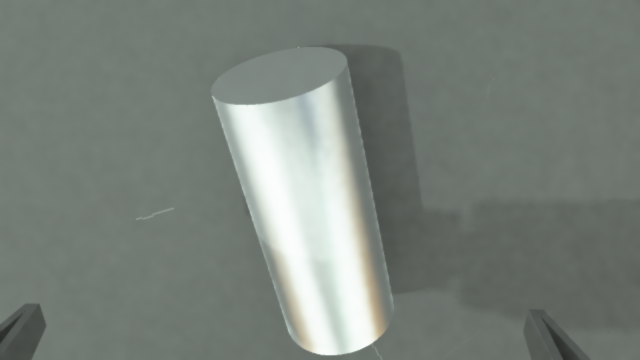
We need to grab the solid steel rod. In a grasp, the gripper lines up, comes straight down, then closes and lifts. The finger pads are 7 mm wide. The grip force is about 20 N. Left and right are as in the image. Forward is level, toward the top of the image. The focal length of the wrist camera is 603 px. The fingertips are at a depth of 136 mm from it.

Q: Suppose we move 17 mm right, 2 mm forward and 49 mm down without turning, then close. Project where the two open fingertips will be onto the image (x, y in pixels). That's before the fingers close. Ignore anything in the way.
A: (167, 192) and (539, 195)

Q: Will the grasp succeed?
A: Yes
